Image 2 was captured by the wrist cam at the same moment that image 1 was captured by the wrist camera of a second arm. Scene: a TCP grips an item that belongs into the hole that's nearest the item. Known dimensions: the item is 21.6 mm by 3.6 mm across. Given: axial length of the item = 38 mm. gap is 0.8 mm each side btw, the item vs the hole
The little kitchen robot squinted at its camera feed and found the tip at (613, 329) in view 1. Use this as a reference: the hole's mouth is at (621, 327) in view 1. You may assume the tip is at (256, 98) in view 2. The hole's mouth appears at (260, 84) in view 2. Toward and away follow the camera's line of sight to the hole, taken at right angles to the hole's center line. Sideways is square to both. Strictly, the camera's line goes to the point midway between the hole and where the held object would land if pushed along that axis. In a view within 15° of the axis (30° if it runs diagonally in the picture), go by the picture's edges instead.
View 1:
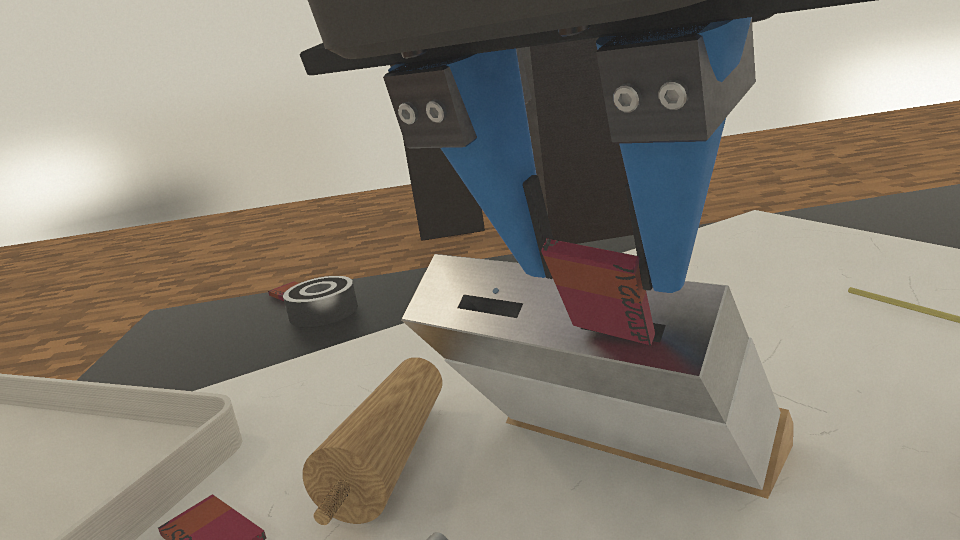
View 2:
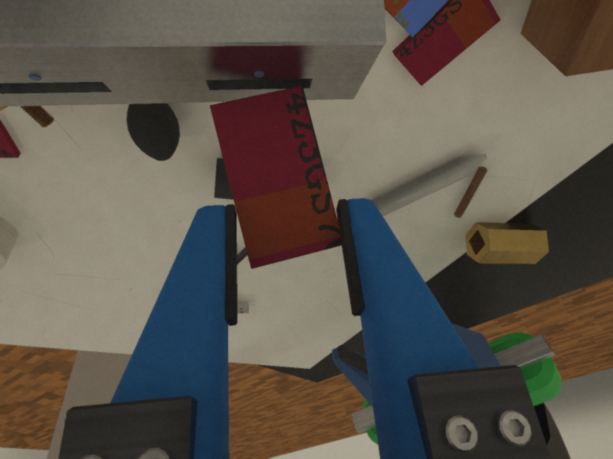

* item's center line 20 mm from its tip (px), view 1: (601, 293)
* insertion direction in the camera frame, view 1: [0.47, 0.54, 0.70]
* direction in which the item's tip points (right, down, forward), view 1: [0.31, 0.52, 0.80]
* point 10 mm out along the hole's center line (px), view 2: (262, 128)
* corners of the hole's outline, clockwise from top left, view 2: (205, 80), (312, 78), (310, 88), (209, 90)
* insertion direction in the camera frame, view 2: [-0.06, -1.00, 0.03]
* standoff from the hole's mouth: 2.2 mm
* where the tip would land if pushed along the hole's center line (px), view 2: (256, 88)
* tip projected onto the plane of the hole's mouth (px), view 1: (615, 333)
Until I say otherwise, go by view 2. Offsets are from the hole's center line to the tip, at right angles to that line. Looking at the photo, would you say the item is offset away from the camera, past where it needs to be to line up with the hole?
Yes
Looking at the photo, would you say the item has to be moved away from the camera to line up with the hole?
No
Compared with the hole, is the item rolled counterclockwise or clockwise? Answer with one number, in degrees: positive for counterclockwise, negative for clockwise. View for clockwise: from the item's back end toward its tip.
0
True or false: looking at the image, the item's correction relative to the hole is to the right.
True
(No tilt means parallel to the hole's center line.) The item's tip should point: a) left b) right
b
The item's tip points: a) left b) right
a
